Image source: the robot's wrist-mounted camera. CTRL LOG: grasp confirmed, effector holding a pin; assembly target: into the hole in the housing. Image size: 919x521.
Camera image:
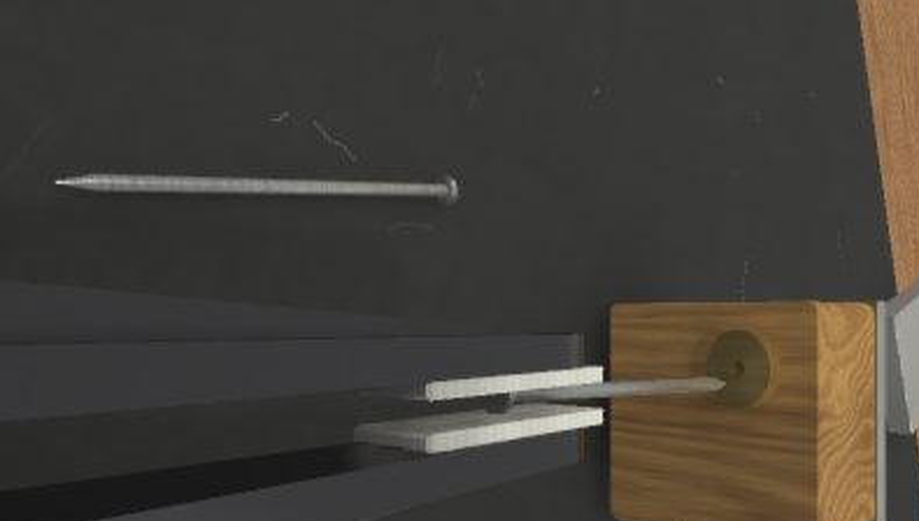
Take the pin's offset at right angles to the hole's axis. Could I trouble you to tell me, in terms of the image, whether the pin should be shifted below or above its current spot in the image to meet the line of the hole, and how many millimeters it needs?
Above, 3 mm

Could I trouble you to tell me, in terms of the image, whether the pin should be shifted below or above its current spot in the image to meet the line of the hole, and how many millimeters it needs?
Above, 3 mm

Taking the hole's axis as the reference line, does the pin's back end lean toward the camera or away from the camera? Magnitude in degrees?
toward, 4 deg

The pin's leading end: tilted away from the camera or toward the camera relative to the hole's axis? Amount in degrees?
away, 4 deg

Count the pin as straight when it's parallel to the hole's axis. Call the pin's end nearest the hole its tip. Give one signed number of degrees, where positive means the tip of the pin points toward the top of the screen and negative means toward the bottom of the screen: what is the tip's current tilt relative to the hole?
-3

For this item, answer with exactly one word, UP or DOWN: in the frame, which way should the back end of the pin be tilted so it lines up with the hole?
DOWN

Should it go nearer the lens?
Yes

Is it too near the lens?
No

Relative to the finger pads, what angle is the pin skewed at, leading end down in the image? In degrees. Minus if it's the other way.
3

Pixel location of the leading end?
(725, 383)

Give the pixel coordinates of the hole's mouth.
(737, 369)

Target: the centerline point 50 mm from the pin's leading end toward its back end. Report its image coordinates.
(534, 392)

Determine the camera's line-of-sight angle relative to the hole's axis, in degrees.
38 deg

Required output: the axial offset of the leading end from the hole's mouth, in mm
2 mm

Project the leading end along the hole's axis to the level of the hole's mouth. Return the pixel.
(731, 383)

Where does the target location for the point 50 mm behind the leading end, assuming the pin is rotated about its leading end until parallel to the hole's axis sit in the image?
(520, 410)

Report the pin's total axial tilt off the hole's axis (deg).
5 deg
